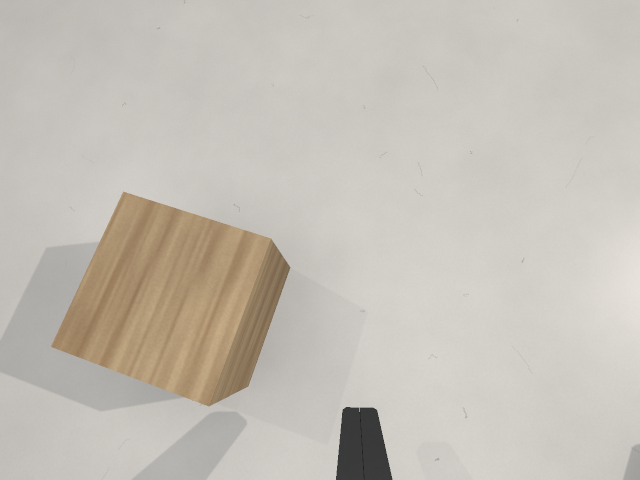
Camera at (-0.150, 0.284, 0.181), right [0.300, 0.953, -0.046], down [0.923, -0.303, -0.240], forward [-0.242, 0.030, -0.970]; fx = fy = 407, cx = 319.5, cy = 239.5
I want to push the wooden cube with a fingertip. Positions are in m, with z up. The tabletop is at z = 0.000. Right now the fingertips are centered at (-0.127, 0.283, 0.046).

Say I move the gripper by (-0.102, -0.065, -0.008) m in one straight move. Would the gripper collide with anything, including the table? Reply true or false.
true

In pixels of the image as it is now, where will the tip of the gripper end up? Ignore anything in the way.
(112, 189)

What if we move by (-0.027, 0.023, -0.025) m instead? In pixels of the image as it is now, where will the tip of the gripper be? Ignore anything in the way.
(390, 312)

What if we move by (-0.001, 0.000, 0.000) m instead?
(357, 408)
